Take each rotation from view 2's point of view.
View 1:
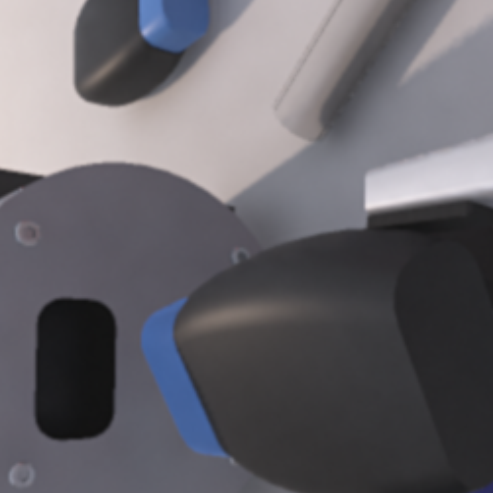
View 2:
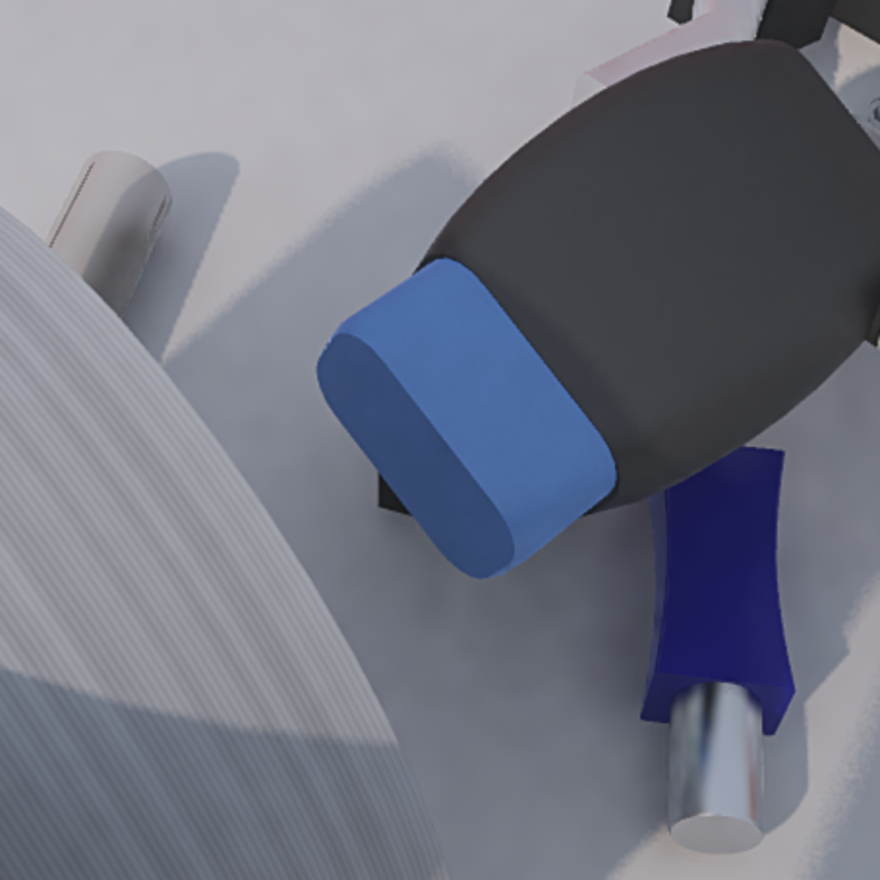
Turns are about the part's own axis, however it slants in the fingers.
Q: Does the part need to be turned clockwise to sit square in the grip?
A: No

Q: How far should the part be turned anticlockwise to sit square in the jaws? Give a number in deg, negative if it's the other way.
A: 26
